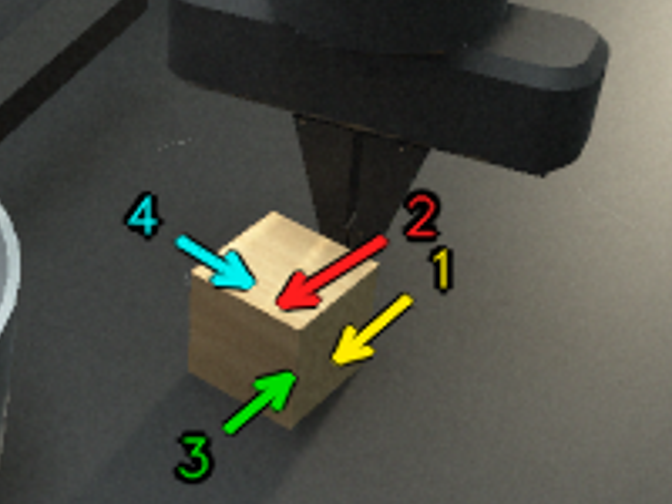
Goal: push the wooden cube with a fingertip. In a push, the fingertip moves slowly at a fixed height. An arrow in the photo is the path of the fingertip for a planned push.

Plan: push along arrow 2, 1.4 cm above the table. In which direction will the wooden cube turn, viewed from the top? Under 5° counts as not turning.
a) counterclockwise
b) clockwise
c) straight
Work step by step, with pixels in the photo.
The push goes from [381, 241] to [284, 302].
In the photo, it goes mostly left.
The center of mass is at [281, 318]. Projected to the push's height, it's at [279, 334].
The push's line passes above the center of mass.
Pushing left, above the center of mass, turns it counterclockwise.
Answer: a
